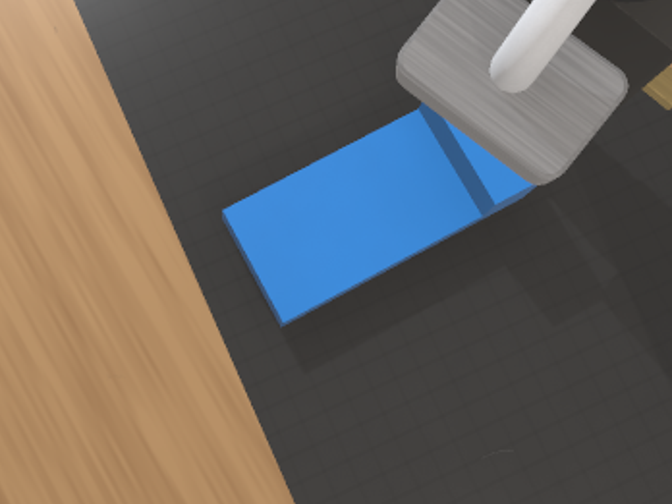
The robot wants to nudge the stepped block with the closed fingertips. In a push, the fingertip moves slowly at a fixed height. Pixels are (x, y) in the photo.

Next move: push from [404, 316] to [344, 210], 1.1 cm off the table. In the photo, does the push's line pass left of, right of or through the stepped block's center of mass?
Left of it

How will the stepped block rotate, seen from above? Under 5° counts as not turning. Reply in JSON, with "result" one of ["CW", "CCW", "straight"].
{"result": "CW"}
